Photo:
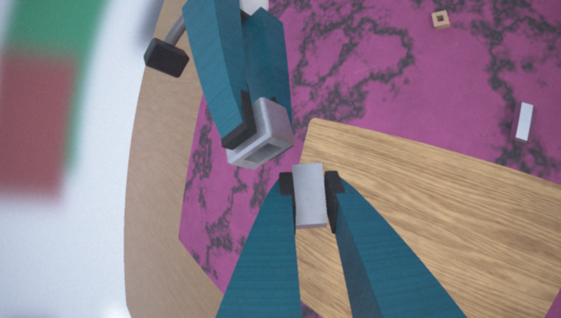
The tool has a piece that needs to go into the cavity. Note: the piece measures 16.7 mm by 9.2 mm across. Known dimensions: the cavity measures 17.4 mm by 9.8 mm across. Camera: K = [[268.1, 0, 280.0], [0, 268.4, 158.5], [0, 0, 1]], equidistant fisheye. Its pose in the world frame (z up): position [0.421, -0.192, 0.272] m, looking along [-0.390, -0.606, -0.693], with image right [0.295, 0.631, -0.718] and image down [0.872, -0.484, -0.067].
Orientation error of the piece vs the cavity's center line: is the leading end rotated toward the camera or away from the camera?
Away
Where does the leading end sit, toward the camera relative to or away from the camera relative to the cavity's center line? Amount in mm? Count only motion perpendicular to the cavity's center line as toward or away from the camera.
Away, 25.8 mm
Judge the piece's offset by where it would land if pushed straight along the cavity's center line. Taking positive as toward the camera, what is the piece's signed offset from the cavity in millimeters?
-25.8 mm
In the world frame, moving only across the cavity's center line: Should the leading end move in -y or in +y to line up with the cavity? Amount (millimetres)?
+y, 1.8 mm
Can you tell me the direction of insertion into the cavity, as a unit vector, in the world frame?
[-1.00, 0.03, -0.09]
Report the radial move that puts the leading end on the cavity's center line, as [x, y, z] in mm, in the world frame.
[-2.9, 1.8, 33.1]
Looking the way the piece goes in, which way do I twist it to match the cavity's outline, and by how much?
Counterclockwise, 36.3°
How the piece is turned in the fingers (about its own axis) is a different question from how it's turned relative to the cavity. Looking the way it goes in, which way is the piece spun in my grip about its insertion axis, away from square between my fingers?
Counterclockwise
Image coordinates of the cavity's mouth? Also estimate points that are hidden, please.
(262, 153)
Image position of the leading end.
(307, 167)
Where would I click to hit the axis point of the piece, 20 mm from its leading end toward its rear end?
(309, 200)
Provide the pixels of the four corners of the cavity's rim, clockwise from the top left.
(243, 159), (267, 142), (282, 147), (257, 163)
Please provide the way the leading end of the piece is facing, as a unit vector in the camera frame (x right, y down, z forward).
[-0.02, -0.88, 0.47]
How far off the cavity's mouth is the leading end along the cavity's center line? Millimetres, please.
1.9 mm
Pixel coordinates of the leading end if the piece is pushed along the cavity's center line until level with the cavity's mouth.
(306, 164)
